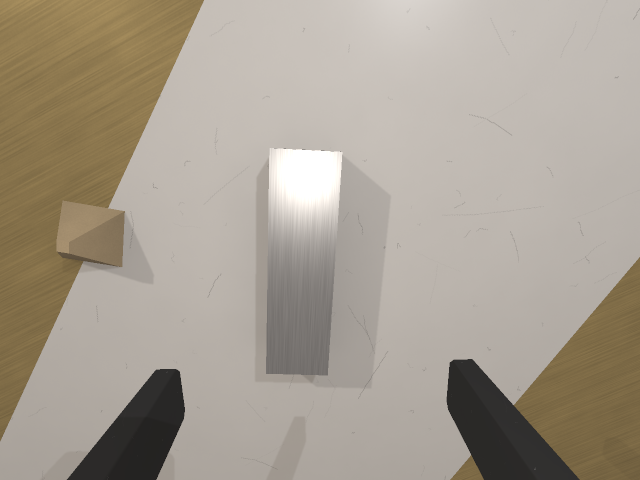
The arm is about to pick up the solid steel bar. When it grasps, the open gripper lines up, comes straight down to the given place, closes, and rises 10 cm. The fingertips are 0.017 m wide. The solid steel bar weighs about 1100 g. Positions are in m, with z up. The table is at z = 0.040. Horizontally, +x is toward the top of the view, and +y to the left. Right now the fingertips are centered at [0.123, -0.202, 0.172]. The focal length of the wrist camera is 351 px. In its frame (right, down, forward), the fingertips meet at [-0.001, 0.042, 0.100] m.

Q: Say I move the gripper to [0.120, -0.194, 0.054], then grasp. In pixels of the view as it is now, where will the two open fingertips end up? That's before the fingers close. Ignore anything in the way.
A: [237, 266] and [362, 263]

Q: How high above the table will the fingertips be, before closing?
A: 0.014 m

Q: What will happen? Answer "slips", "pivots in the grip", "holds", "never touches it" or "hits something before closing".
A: holds

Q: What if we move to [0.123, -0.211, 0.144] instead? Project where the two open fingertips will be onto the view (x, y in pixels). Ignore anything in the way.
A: [234, 340] and [444, 333]

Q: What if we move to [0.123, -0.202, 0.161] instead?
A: [194, 367] and [434, 360]
